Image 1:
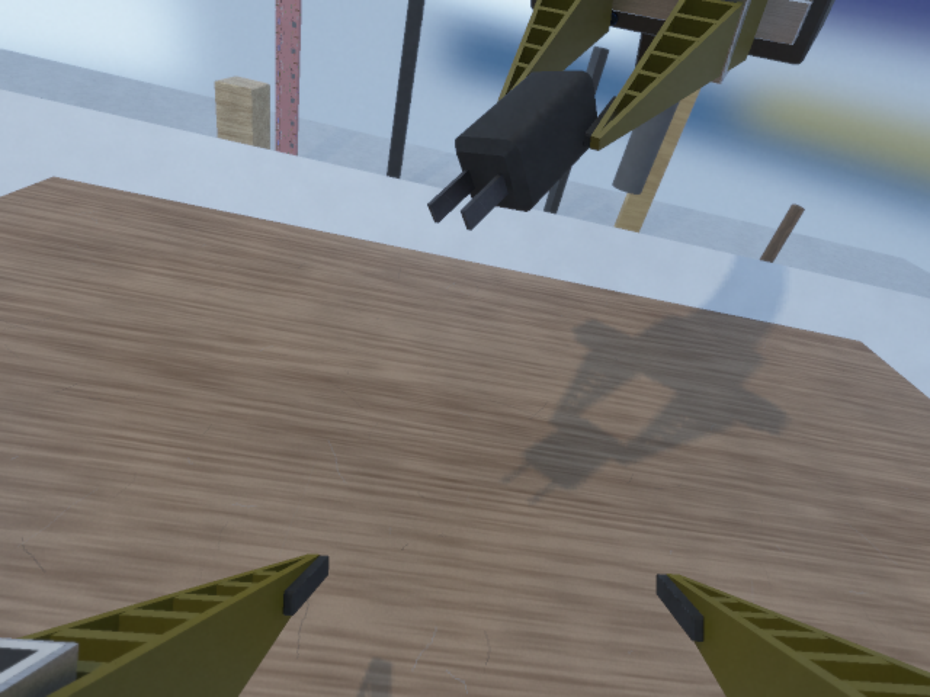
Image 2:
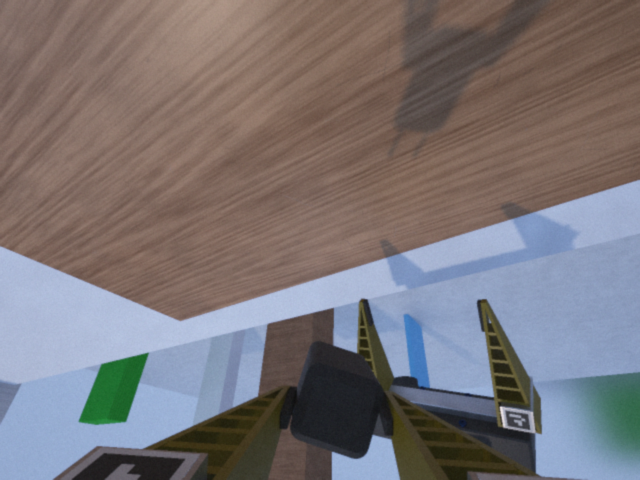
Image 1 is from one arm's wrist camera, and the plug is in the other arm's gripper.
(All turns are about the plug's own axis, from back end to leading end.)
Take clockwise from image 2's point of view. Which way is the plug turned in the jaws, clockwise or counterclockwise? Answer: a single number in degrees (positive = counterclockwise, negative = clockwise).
-16
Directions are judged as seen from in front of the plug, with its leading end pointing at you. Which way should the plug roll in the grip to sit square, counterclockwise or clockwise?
clockwise
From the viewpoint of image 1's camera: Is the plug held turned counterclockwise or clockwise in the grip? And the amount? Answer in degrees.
counterclockwise, 16°
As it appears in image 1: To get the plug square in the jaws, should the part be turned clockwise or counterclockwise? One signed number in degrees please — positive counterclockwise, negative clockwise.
-16
